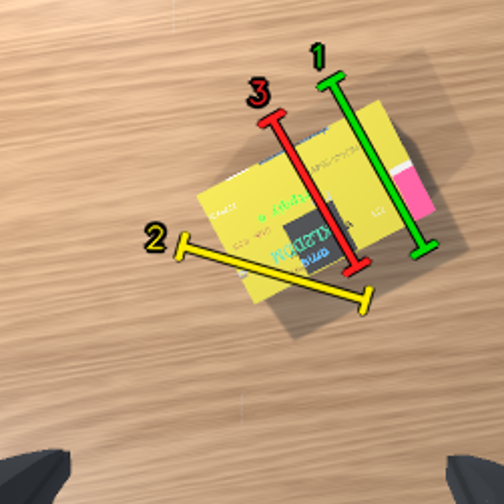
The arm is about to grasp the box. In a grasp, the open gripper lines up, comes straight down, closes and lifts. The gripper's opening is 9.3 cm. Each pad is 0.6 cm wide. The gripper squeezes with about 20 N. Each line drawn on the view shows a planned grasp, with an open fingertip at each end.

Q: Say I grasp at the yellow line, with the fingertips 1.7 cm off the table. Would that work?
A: No
